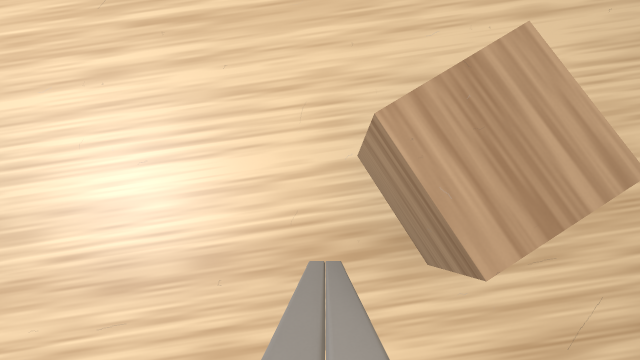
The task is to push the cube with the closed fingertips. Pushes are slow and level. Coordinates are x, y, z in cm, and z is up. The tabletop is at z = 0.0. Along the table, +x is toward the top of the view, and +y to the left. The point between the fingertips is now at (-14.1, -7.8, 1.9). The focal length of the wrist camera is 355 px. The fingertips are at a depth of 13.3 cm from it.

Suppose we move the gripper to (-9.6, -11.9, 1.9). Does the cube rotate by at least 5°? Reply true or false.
true
